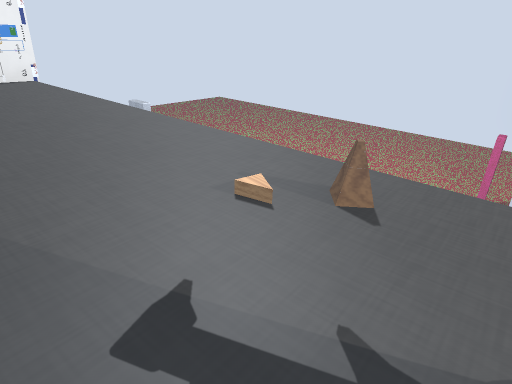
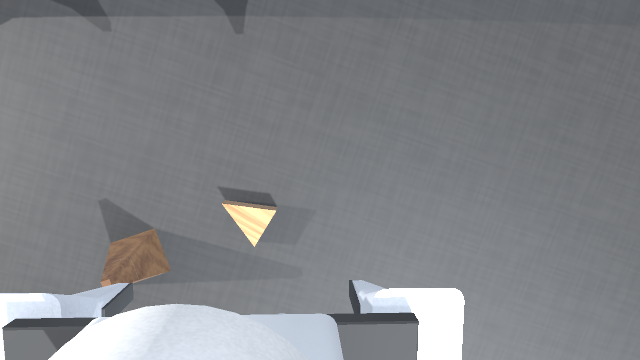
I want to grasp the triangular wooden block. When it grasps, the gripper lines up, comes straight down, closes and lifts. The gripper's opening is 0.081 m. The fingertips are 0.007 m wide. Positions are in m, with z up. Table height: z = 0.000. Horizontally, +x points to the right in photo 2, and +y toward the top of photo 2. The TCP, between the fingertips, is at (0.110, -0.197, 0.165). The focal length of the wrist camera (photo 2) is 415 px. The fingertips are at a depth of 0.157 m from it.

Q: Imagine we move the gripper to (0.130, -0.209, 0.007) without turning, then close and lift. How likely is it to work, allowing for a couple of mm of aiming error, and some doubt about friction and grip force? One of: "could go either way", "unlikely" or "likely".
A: unlikely

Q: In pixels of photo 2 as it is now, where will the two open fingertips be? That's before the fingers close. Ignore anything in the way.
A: (244, 224) and (351, 224)

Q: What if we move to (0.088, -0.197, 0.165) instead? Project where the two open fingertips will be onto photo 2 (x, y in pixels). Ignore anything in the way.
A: (72, 291) and (291, 288)

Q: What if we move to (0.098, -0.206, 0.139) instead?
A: (131, 286) and (316, 284)
